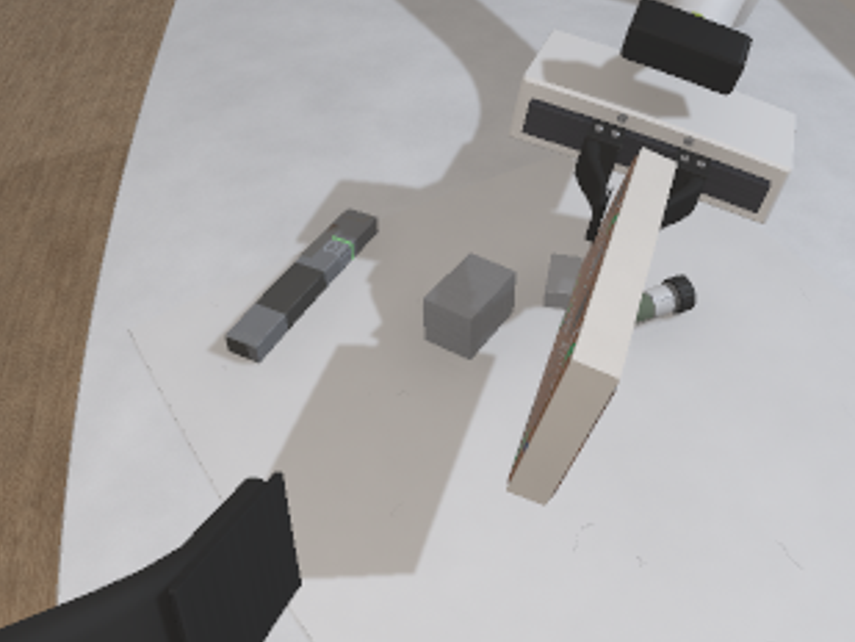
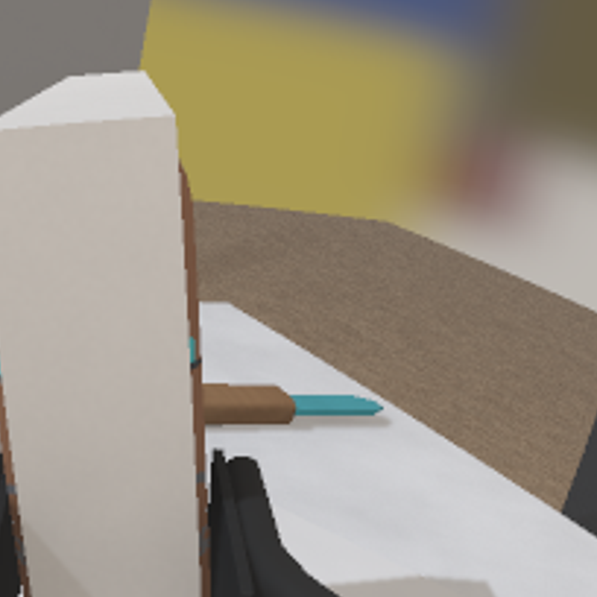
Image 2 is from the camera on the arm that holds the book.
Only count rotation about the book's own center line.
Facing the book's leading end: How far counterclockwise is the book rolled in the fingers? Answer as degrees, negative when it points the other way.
-5.6
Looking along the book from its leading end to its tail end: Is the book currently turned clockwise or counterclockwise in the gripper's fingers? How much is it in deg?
clockwise, 5.6 degrees
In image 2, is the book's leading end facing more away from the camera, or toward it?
away
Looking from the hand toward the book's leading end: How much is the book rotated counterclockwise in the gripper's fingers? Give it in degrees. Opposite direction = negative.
+5.6
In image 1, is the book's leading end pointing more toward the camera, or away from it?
toward
